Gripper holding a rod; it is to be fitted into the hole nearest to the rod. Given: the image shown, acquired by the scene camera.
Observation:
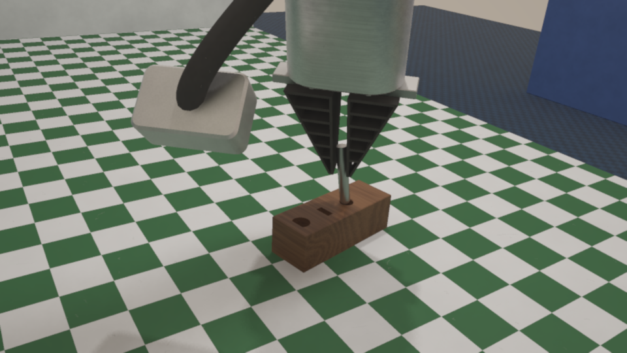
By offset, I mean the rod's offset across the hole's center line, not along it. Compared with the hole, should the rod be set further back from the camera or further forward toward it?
Further back
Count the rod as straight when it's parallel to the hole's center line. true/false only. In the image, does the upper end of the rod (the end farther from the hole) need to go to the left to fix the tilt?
false
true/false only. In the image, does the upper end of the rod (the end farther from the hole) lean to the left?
true
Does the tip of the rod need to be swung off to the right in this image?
No.
